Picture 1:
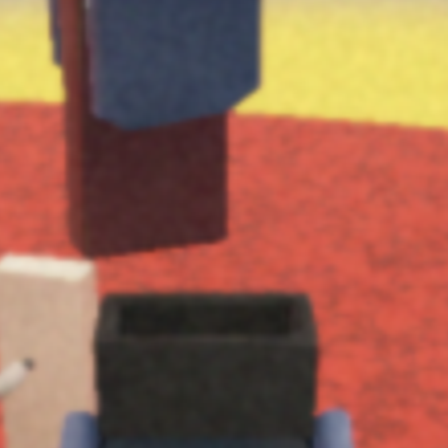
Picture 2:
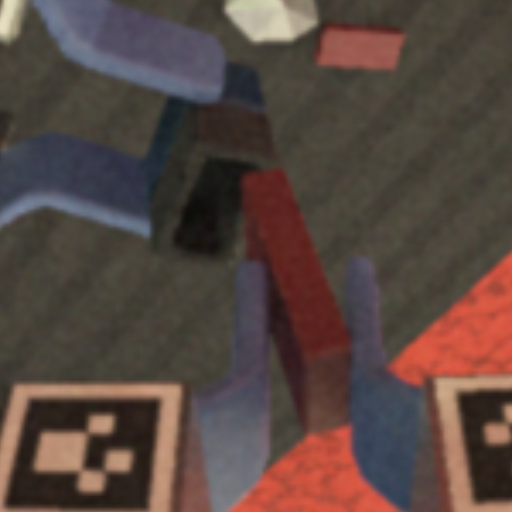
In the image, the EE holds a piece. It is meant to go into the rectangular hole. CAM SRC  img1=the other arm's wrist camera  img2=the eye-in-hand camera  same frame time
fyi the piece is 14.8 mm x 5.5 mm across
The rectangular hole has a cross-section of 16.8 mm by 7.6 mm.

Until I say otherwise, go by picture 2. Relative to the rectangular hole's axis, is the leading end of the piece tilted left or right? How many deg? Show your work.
Leading end at (263, 212)
20 mm back along its center line: (304, 329)
If it were straight, that would be at (288, 327)
The difference has a component of 16.1 px right
At about 8.8 px/mm, that's 16.1 / 8.8 = 1.8 mm
Its rear end leans asin(1.8 / 20) = 5° that way, so its leading end points left
So: Left, 5°

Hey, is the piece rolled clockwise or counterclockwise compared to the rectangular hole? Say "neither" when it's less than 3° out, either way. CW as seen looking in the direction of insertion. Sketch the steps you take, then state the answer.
Across its leading end, its midline runs from (246, 216) to (280, 209)
Matched to the rectangular hole, that would run from (247, 210) to (279, 214)
So it's rolled about 23° counterclockwise
So: Counterclockwise

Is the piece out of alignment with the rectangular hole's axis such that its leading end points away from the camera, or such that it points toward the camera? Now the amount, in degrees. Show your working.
If it were straight, the piece would be seen about 41° from end-on
It's seen about 44° from end-on
Its rear end leans 44 - 41 = 3° away from the camera, so its leading end points toward the camera
So: Toward, 3°
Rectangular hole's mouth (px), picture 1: (205, 314)
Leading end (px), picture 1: (149, 244)
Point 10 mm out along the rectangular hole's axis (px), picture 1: (205, 216)
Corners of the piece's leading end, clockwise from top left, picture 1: (73, 247), (205, 230), (224, 242), (88, 260)
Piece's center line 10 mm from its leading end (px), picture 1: (146, 142)
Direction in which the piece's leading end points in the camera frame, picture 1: [0.01, 0.92, 0.39]
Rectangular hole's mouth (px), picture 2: (213, 210)
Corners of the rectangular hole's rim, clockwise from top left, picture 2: (207, 155), (262, 167), (220, 260), (168, 251)
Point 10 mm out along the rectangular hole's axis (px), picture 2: (222, 262)
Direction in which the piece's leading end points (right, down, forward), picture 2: [-0.25, -0.67, 0.70]
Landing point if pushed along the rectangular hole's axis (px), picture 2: (258, 186)
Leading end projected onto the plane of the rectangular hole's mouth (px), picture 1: (150, 295)
